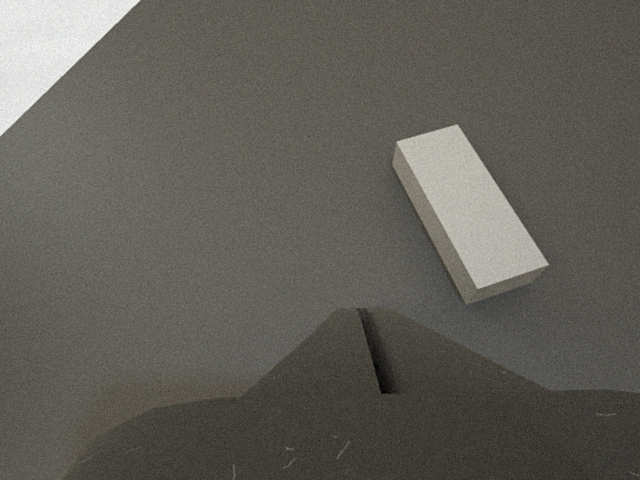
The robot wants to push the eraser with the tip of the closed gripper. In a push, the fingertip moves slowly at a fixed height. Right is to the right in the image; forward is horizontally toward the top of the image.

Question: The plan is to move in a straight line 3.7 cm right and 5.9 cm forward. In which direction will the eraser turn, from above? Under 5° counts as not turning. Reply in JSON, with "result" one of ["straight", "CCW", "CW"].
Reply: {"result": "CW"}
